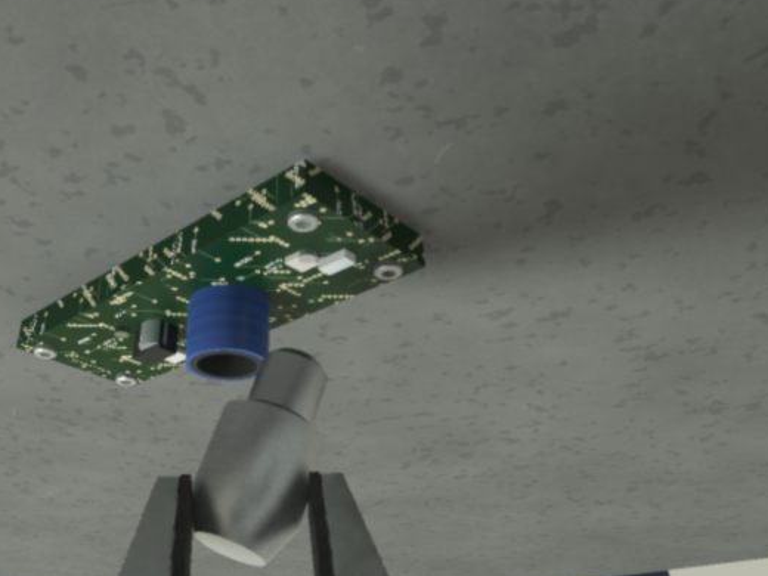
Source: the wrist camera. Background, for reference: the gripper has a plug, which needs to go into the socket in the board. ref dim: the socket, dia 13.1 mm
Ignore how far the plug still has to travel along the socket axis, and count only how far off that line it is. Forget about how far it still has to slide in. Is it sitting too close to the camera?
Yes
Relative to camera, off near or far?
Near
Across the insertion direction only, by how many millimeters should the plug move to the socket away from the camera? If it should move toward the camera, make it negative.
+17.8 mm
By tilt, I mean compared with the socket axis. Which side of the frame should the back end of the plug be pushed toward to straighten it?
Right
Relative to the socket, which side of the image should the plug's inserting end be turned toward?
Left
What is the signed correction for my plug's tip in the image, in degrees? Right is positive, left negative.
-19°
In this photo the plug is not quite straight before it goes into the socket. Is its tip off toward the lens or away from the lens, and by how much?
Away from the lens, 2°
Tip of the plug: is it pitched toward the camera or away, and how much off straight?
Away, 2°
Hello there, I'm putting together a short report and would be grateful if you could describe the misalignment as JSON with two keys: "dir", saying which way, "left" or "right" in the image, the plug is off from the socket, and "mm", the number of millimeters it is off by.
{"dir": "right", "mm": 14.5}
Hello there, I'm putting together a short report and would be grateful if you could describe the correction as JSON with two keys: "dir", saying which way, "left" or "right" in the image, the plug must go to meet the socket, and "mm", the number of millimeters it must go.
{"dir": "left", "mm": 14.5}
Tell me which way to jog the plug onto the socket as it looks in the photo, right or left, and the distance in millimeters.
Left, 14.5 millimeters
